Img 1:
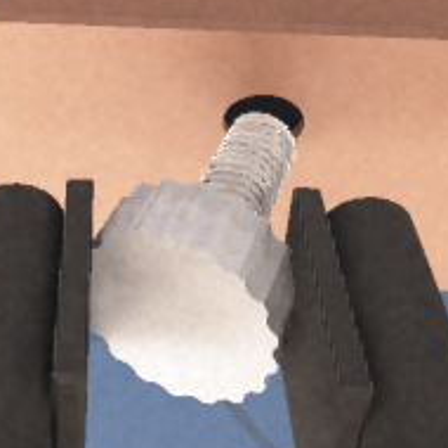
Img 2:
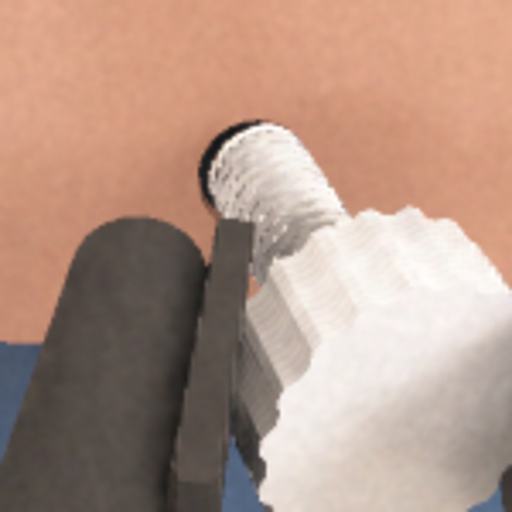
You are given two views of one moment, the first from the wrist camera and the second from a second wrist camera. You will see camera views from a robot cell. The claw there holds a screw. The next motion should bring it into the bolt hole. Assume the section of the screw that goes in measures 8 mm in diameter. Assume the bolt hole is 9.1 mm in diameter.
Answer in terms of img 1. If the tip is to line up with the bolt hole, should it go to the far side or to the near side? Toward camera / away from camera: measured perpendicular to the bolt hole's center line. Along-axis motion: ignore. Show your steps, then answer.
Img 1: tip at [263, 140], bolt hole at [263, 122]
Img 2: tip at [256, 168], bolt hole at [255, 177]
Let g be the gap along the axis, d the offset away from img 1's camera, and s the offset to the right in img 1
s ≈ -0.1 mm
In img 1 it looks 2.0 mm out along the axis: 0.75 g + 0.67 d = 2.0
In img 2 it looks -0.6 mm out along the axis: 0.38 g - 0.92 d + 0.03 s = -0.6
Solving: g = 1.5 mm, d = 1.3 mm
So: near side
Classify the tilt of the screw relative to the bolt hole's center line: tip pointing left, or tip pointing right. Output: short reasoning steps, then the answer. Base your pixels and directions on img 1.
Tip at [263, 140]
20 mm back along its center line: [201, 262]
If it were straight, that would be at [272, 304]
The difference has a component of 68.0 px left
At about 10.65 px/mm, that's 68.0 / 10.65 = 6.4 mm
Its back end leans asin(6.4 / 20) = 19° that way, so its tip points right
So: right
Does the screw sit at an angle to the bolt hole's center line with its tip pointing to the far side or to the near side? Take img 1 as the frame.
far side
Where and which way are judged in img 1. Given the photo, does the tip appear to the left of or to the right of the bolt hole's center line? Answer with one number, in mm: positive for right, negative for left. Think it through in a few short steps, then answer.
Tip at [263, 140], bolt hole at [263, 122]
Gap along the axis ≈ 1.5 mm
Pushed straight in, it lands at [262, 130]
Its miss has a component of 0.9 px left
Scale that way ≈ 8.99 px/mm
Offset = 0.9 / 8.99 = 0.1 mm
So: -0.1
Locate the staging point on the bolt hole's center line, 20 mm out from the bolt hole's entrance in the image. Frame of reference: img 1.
[272, 282]
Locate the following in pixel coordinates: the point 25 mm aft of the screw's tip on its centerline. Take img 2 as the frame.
[393, 397]
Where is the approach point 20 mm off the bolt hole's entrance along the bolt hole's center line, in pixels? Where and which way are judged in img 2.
[257, 304]
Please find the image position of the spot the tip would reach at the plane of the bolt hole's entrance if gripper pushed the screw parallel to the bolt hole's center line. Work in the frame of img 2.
[256, 160]
